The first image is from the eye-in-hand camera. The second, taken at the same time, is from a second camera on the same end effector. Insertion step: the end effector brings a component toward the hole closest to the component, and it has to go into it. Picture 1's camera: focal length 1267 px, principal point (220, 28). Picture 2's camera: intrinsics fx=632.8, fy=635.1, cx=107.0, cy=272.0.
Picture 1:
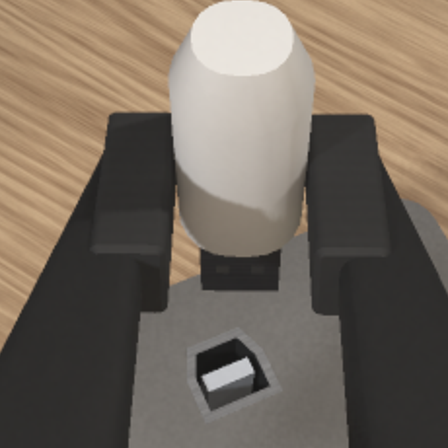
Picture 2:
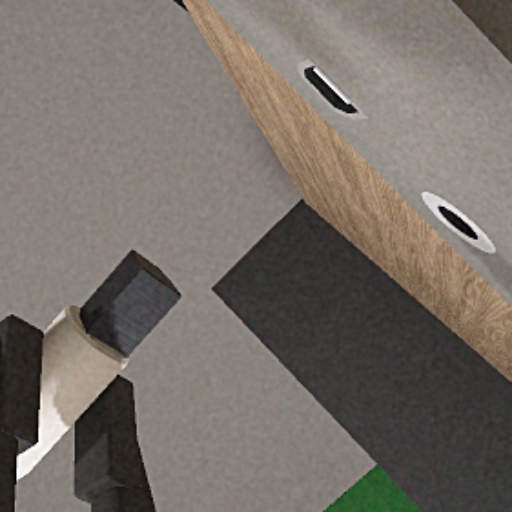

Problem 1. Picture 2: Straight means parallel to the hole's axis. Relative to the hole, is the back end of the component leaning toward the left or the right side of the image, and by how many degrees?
Toward the right side, 3 degrees
